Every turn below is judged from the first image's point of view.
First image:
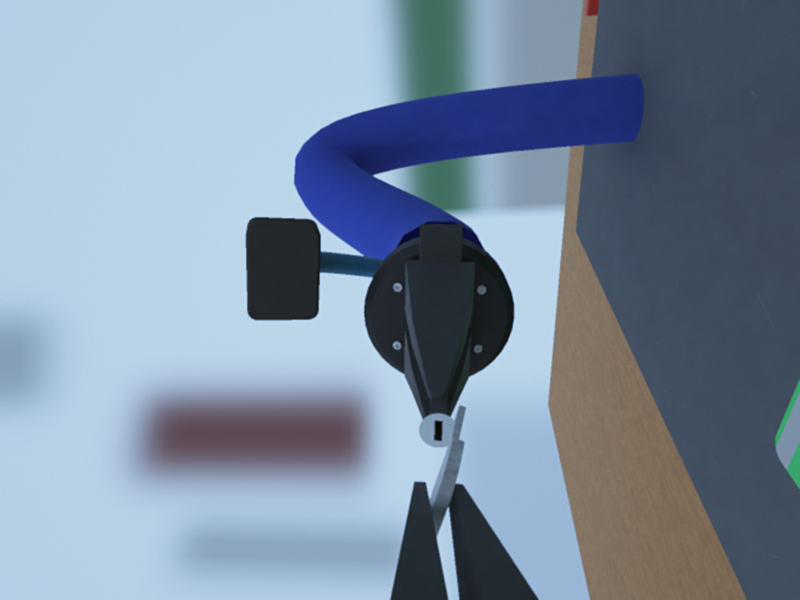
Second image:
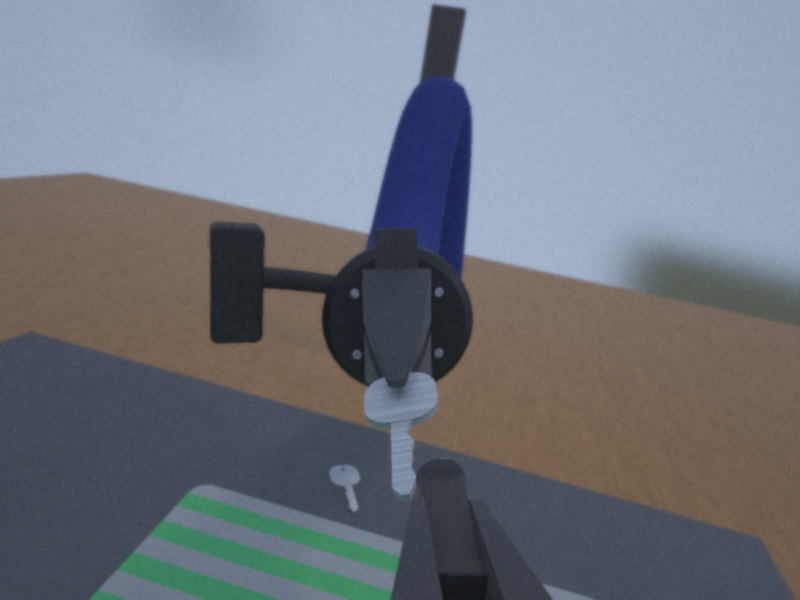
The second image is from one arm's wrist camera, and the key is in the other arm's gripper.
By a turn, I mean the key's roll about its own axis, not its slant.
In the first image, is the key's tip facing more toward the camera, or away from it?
away
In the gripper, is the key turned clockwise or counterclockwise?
clockwise
